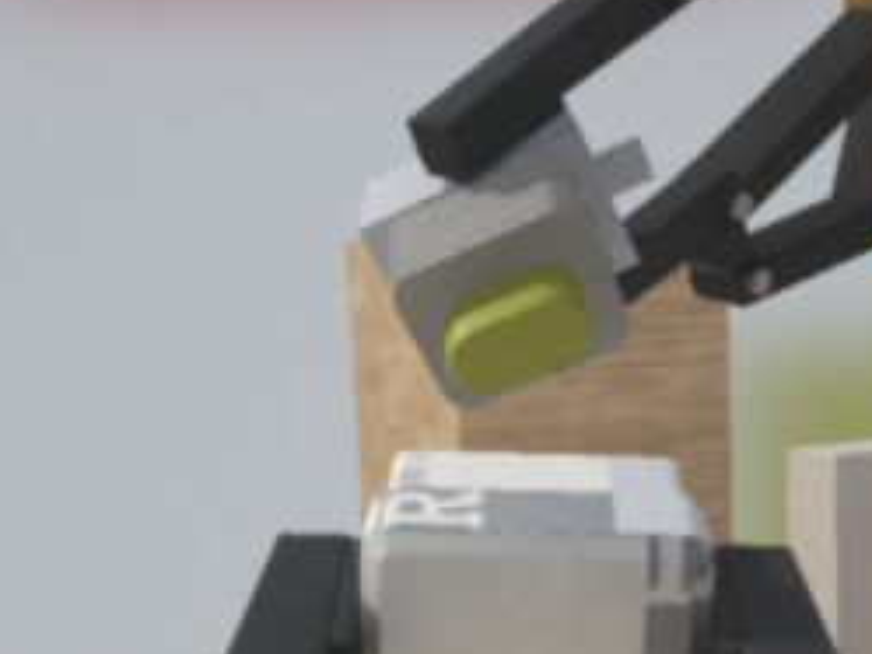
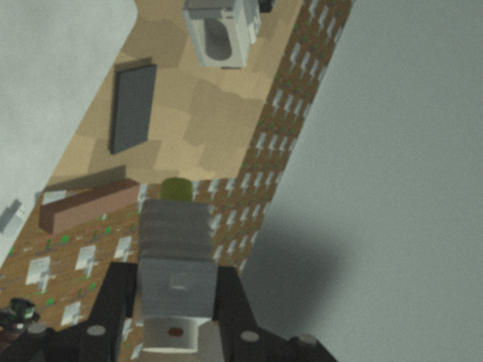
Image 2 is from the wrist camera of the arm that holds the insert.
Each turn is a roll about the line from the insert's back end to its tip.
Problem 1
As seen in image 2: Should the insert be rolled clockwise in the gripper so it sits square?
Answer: no
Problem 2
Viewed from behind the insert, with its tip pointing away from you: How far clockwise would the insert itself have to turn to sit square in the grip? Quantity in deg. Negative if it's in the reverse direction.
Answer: -6
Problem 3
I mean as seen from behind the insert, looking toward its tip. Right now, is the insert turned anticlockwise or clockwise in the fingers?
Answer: clockwise
